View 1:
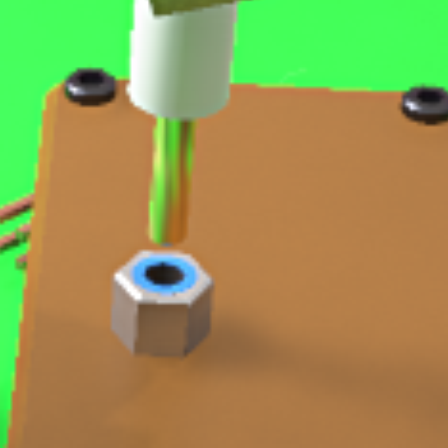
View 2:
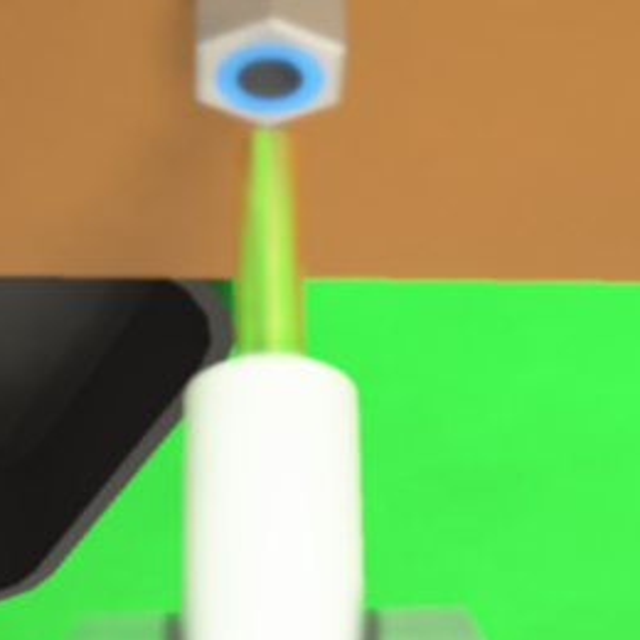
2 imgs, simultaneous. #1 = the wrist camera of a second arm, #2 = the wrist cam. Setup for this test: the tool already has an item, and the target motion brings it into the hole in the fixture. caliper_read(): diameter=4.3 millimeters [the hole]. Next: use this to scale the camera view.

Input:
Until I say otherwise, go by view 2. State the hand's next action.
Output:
It's lined up and straight, so guide it straight in.
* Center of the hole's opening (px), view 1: [164, 274]
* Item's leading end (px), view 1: [166, 238]
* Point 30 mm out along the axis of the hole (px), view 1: [184, 30]
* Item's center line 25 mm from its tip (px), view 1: [183, 33]
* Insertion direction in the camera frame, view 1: [0.03, 0.80, 0.59]
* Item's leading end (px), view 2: [268, 141]
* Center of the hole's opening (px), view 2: [269, 79]
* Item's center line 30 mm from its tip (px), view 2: [272, 591]
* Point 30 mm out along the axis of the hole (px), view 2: [274, 513]
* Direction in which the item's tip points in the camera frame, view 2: [-0.01, -0.92, 0.40]
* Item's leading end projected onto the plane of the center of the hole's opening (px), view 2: [267, 78]
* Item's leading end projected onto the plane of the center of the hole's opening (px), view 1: [164, 275]
